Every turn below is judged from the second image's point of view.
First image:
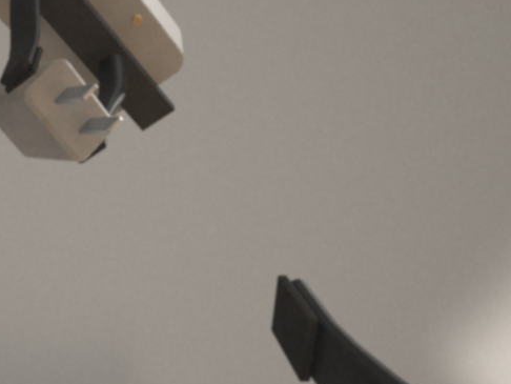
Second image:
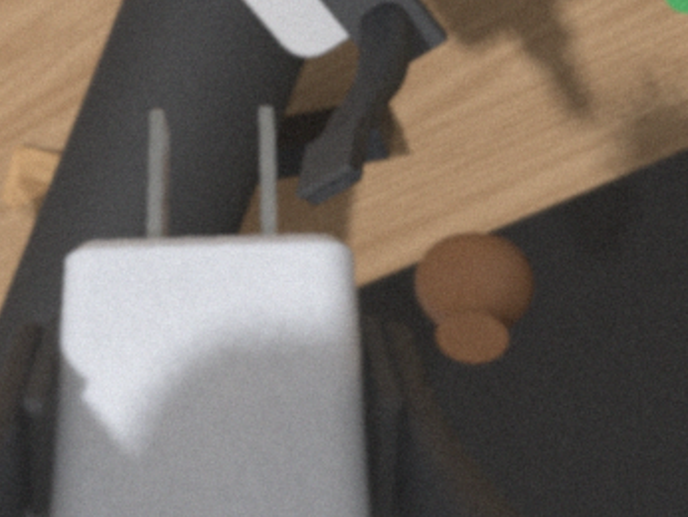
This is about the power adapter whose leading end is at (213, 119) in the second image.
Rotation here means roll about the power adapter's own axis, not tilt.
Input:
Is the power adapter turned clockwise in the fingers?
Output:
No
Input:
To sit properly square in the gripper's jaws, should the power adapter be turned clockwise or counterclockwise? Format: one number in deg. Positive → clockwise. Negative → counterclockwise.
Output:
4
